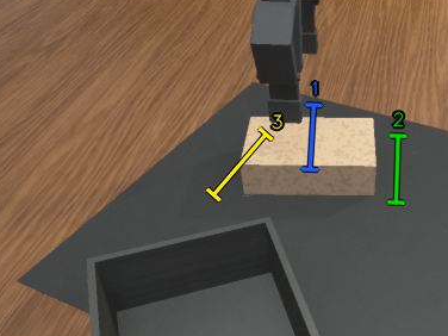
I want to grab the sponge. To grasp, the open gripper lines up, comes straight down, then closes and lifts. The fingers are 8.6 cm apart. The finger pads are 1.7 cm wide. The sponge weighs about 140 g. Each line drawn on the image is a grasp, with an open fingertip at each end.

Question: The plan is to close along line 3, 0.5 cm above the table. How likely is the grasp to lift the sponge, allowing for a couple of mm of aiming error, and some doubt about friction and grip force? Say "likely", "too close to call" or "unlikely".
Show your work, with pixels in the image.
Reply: Open fingertips: (213, 194) and (265, 134)
Way in: clear.
The fingers overlap it by 2.2 cm from their tips.
They meet a corner or a slope.
That's too steep for friction to hold.
Answer: unlikely
